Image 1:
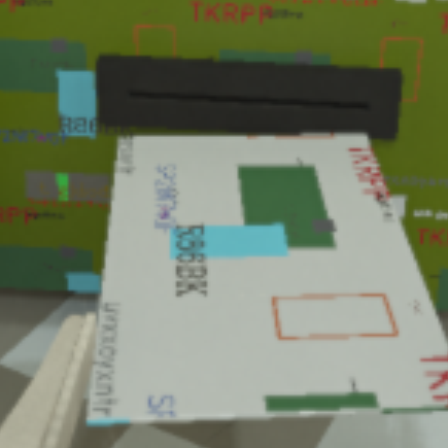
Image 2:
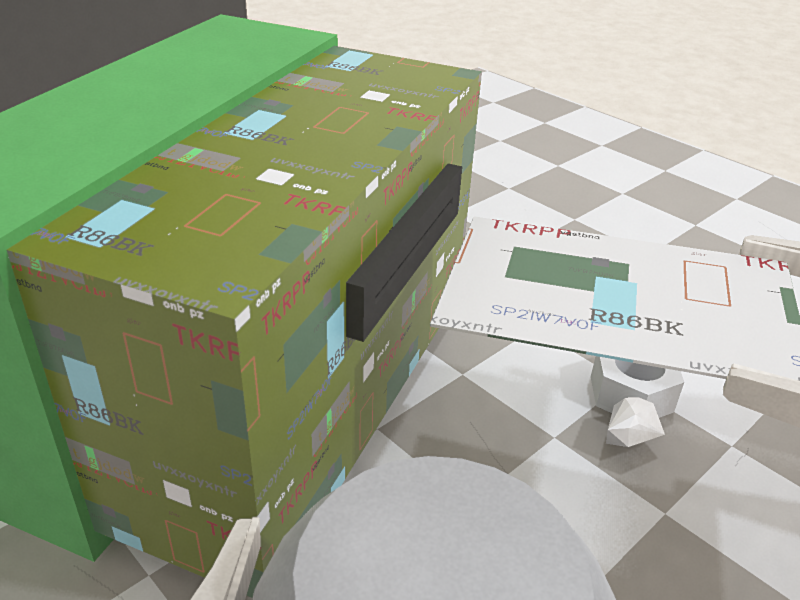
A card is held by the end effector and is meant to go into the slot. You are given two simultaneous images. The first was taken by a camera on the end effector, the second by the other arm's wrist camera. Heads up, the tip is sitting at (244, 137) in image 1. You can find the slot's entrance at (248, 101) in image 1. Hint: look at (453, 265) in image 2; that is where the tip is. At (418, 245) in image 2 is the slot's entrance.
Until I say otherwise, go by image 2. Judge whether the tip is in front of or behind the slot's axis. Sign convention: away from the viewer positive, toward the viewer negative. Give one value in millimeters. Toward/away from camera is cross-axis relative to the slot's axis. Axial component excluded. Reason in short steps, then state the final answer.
Image 2: tip at (453, 265), slot at (418, 245)
Image 1: tip at (244, 137), slot at (248, 101)
Let g be the gap along the axis, d the offset away from image 2's camera, and s the offset downward in image 2
s ≈ 3.0 mm
In image 2 it looks 10.5 mm out along the axis: 0.96 g + 0.29 d = 10.5
In image 1 it looks 0.2 mm across the axis (right is positive): 0.88 d - 0.48 s = 0.2
Solving: g = 10.4 mm, d = 1.9 mm
Answer: +1.9
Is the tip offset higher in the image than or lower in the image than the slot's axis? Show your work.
Tip at (453, 265), slot at (418, 245)
Gap along the axis ≈ 10.5 mm
Pushed straight in, it lands at (417, 256)
Its miss has a component of 11.1 px toward the bottom of the picture
Scale that way ≈ 3.73 px/mm
Offset = 11.1 / 3.73 = 3.0 mm
Answer: lower
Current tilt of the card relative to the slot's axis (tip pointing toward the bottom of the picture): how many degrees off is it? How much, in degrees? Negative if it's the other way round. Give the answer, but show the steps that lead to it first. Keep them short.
Tip at (453, 265)
50 mm back along its center line: (647, 296)
If it were straight, that would be at (644, 314)
The difference has a component of 18.0 px toward the top of the picture
At about 4.02 px/mm, that's 18.0 / 4.02 = 4.5 mm
Its back end leans asin(4.5 / 50) = 5° that way, so its tip points toward the bottom of the picture
Answer: +5
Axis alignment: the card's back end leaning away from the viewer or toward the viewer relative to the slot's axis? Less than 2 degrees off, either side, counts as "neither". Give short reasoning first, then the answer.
If it were straight, the card would be seen about 76° from end-on
It's seen about 81° from end-on
Its back end leans 81 - 76 = 5° away from the viewer, so its tip points toward the viewer
Answer: away
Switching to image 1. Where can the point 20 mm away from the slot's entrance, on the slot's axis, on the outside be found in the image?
(242, 143)
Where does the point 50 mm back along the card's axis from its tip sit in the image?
(262, 268)
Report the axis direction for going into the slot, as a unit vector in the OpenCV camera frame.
[0.03, -0.38, 0.93]
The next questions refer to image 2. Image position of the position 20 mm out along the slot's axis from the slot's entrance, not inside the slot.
(489, 263)
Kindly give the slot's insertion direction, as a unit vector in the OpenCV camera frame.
[-0.92, -0.26, 0.29]
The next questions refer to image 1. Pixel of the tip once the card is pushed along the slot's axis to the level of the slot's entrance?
(247, 115)
